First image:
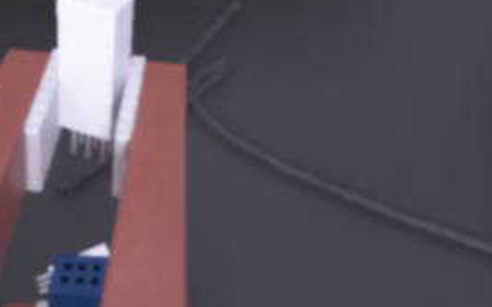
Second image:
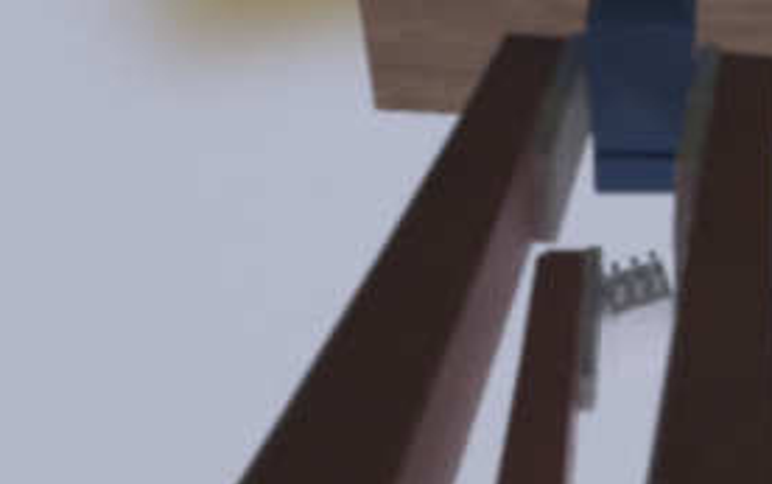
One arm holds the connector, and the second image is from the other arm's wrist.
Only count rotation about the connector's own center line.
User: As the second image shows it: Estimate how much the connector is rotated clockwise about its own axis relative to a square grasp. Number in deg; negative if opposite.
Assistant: -18
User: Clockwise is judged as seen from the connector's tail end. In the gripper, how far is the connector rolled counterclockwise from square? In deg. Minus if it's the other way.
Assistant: -18
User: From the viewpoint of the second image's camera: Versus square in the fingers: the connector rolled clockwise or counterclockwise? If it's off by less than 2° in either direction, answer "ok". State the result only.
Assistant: counterclockwise
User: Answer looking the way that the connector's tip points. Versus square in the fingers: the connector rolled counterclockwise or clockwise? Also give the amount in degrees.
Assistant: 18° clockwise
